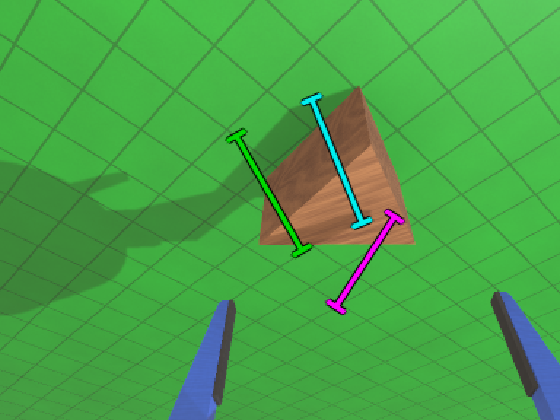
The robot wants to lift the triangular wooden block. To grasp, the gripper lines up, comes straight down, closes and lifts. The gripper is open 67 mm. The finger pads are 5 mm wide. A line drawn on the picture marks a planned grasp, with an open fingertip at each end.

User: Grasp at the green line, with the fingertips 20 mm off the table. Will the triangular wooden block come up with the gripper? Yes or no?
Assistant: Yes
